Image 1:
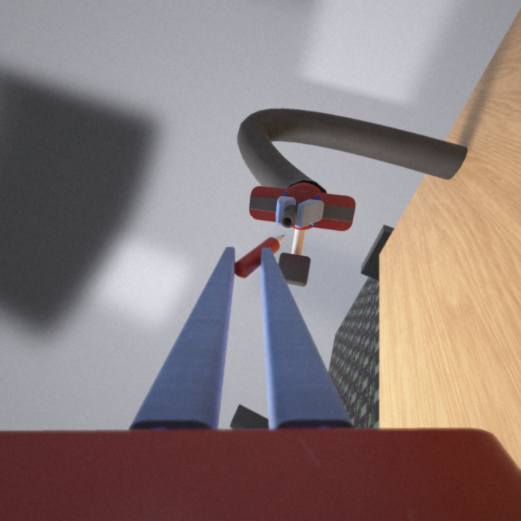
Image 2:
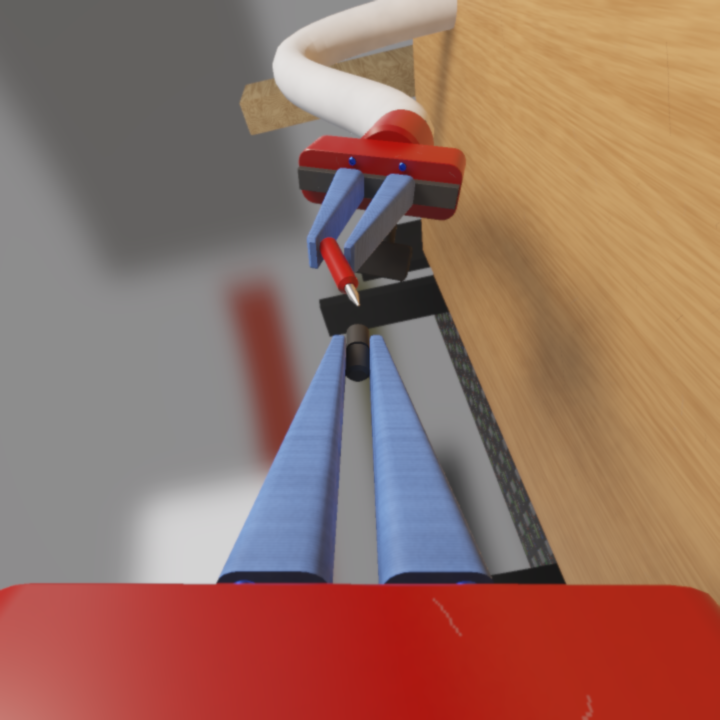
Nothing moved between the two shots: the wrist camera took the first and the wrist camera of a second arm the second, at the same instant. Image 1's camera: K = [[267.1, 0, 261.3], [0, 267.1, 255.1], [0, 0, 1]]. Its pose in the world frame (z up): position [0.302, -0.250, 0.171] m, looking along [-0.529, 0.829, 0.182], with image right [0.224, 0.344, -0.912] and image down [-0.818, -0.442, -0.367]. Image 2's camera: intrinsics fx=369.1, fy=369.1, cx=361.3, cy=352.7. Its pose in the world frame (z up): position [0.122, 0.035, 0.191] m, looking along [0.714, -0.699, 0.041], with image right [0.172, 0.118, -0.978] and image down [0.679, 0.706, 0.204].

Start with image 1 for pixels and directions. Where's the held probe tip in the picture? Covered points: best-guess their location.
(284, 235)

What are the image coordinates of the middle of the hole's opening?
(287, 221)

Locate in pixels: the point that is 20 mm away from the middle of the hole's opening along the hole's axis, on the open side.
(282, 233)

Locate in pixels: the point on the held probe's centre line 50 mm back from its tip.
(239, 271)

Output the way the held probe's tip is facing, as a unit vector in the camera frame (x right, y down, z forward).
[0.54, -0.43, 0.72]

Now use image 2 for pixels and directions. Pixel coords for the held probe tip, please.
(358, 305)

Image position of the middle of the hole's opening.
(358, 332)

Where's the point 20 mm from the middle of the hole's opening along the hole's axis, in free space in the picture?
(358, 302)

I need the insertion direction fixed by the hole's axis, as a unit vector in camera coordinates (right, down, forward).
[0.00, 0.72, -0.69]

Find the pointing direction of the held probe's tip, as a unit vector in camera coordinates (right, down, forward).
[0.33, 0.71, -0.62]

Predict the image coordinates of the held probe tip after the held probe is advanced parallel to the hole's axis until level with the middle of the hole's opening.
(358, 323)

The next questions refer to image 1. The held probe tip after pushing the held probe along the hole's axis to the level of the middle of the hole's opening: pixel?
(287, 228)

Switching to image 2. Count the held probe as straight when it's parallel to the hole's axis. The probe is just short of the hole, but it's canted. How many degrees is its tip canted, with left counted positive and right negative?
-19°

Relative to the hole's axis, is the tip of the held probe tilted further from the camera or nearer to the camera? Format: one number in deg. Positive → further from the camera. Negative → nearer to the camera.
+2

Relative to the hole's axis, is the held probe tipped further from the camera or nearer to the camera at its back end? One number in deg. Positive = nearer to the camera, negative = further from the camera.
+2

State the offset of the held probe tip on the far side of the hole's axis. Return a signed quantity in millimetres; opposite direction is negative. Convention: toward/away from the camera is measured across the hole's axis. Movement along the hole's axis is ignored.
-5

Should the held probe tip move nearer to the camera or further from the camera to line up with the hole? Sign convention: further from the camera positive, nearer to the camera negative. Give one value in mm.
+5

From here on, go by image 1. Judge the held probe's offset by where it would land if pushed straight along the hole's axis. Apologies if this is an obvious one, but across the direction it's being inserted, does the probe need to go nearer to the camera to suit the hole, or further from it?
nearer

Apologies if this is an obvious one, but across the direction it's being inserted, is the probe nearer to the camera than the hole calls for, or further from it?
further
